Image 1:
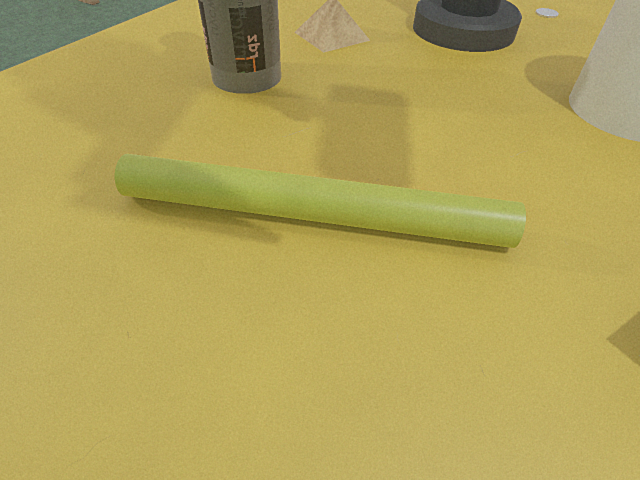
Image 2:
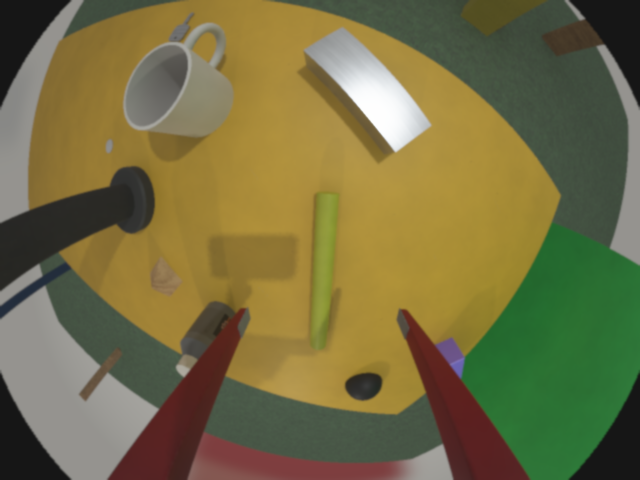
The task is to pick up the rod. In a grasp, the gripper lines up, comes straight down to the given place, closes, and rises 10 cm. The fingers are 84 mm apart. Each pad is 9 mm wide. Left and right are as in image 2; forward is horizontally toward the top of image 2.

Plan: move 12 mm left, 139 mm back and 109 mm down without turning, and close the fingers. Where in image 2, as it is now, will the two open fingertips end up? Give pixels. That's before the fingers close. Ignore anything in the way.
(282, 343) and (346, 344)

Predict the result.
It's held firmly, and lifts cleanly.
